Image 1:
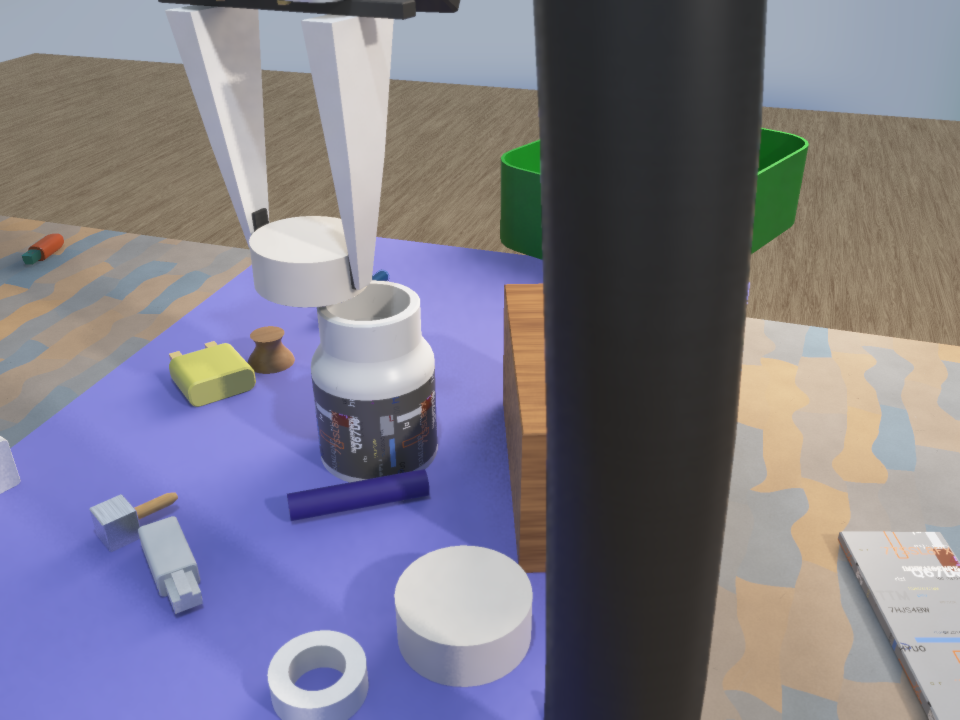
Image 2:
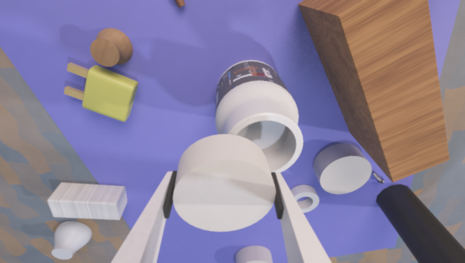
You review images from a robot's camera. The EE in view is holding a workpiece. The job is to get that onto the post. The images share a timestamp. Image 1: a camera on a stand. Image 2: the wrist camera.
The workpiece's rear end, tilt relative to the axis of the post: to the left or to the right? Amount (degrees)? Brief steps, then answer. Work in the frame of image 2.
Leading end at (223, 171)
20 mm back along its center line: (225, 196)
If it were straight, that would be at (223, 196)
The difference has a component of 1.5 px to the right
At about 1.87 px/mm, that's 1.5 / 1.87 = 0.8 mm
Its rear end leans asin(0.8 / 20) = 2° that way, so its leading end points to the left
Final answer: right, 2°
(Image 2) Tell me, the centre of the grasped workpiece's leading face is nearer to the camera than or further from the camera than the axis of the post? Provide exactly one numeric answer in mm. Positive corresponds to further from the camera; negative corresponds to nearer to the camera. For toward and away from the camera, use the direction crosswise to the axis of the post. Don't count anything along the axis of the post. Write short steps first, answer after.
Image 2: leading end at (223, 171), post at (263, 148)
Image 1: leading end at (312, 281), post at (368, 301)
Let g be the gap along the axis, d the offset away from image 2's camera, and s the offset to the right in image 2
s ≈ -26.5 mm
In image 2 it looks 7.2 mm out along the axis: 0.61 g + 0.78 d + 0.12 s = 7.2
In image 1 it looks 11.4 mm out along the axis: 0.9 g - 0.38 d - 0.22 s = 11.4
Solving: g = 8.9 mm, d = 6.4 mm
Final answer: +6.4
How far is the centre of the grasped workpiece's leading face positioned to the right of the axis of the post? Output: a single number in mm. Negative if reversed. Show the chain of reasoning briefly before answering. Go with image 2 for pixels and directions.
Leading end at (223, 171), post at (263, 148)
Gap along the axis ≈ 8.8 mm
Pushed straight on, it lands at (222, 161)
Its miss has a component of 42.2 px to the left
Scale that way ≈ 1.6 px/mm
Offset = 42.2 / 1.6 = 26.4 mm
Final answer: -26.4
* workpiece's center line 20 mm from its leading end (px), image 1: (309, 242)
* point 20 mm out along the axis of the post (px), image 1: (365, 263)
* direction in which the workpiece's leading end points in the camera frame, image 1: [-0.03, 0.85, 0.52]
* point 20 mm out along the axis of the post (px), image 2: (269, 170)
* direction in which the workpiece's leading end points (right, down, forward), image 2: [-0.08, -0.53, 0.84]
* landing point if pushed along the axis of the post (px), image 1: (313, 297)
